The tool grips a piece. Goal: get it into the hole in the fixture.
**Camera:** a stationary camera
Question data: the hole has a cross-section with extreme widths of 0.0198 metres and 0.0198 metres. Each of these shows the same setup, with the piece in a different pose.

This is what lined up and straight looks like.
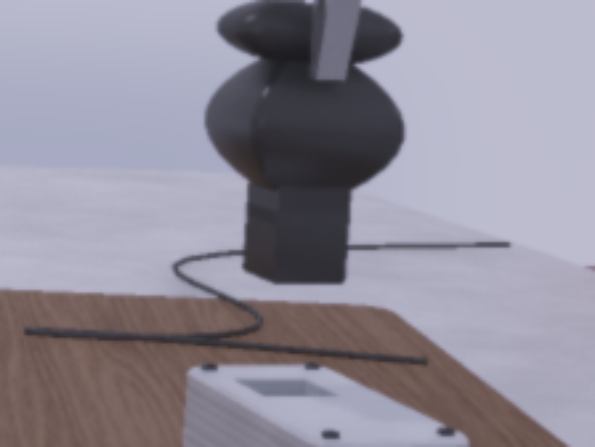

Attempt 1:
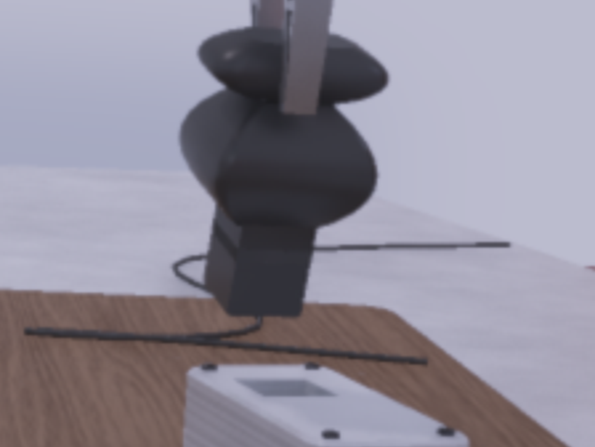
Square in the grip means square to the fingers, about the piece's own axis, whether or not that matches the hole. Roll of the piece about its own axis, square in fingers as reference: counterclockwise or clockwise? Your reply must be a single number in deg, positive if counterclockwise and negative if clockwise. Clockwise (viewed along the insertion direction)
9
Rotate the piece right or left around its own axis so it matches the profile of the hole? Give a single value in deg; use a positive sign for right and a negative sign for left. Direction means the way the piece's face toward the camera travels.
3
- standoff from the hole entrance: 21.4 mm

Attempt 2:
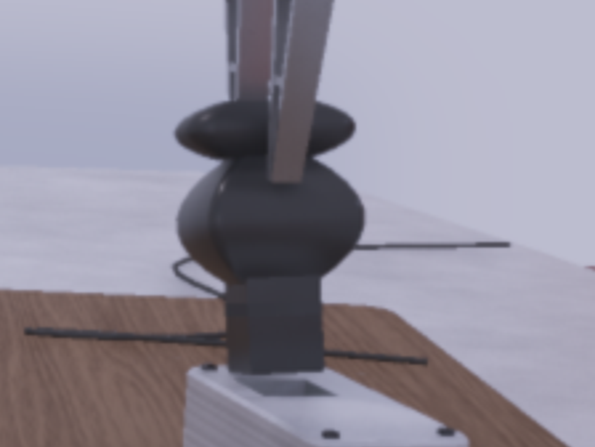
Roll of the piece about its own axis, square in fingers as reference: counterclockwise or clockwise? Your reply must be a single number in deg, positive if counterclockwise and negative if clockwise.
0
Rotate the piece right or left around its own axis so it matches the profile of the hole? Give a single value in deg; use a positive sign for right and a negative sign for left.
5
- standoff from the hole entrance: 2.3 mm
